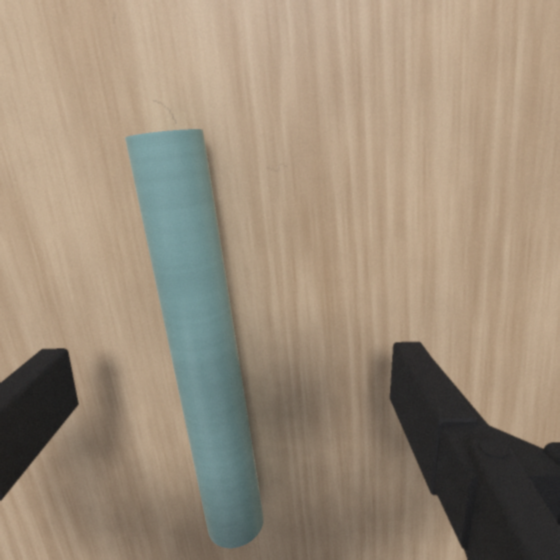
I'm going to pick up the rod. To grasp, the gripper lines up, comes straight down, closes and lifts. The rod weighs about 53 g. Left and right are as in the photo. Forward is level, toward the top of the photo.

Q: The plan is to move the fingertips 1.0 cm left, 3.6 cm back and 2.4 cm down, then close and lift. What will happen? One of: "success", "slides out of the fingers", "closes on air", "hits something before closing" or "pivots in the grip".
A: success
